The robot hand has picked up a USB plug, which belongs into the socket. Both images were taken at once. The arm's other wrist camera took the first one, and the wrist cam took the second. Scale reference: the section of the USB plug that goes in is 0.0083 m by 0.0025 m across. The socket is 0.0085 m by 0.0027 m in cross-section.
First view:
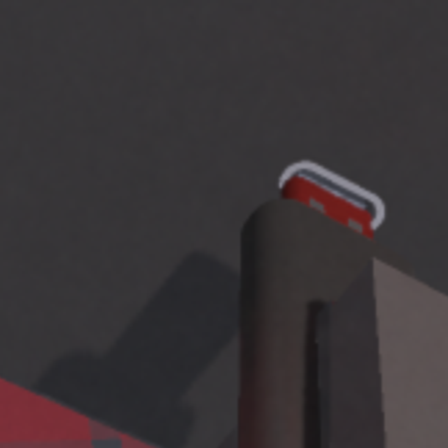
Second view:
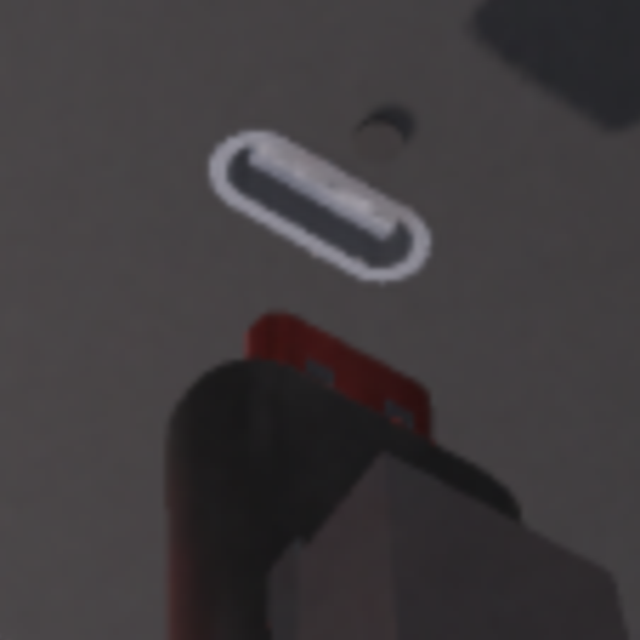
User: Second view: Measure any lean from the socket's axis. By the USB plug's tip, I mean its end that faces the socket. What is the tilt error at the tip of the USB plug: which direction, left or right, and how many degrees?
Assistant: Left, 5°

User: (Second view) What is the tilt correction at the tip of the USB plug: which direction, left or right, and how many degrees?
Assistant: Right, 5°

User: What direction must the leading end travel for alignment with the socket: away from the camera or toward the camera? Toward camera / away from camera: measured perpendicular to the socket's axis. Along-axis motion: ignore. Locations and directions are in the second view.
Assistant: Toward

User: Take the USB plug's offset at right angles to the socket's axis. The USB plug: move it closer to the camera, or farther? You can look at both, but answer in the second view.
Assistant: Closer
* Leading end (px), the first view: [326, 203]
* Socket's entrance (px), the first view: [332, 198]
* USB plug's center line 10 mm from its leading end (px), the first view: [329, 276]
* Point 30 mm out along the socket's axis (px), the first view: [381, 395]
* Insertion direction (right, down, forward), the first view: [-0.07, -0.58, 0.81]
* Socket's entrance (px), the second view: [320, 206]
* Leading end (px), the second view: [339, 367]
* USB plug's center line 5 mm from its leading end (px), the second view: [343, 440]
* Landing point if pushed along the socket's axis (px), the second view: [349, 267]
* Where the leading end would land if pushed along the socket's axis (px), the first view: [317, 167]

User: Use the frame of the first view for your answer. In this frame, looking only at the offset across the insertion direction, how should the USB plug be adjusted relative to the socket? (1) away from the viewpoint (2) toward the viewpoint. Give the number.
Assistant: 1

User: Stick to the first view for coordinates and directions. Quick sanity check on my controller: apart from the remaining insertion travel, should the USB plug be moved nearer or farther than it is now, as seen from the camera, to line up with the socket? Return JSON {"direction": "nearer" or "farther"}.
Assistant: {"direction": "farther"}

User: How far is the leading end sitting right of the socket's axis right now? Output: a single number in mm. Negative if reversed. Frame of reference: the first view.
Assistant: -0.6

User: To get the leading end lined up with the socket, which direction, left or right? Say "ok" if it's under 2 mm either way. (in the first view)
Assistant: ok
